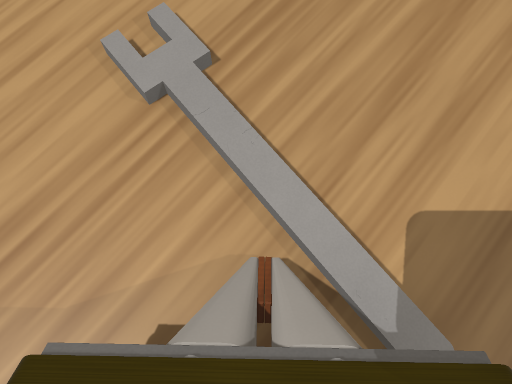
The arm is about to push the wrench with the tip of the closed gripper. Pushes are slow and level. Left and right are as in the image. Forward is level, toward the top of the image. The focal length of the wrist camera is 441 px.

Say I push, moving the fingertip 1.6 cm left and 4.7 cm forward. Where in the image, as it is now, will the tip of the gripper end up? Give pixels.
[222, 144]

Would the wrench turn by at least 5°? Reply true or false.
false
